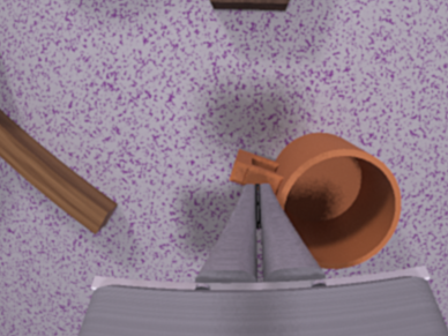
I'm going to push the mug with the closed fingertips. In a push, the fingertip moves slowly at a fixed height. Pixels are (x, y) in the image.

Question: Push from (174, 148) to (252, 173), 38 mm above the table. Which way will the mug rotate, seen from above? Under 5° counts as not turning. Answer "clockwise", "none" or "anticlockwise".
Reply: none
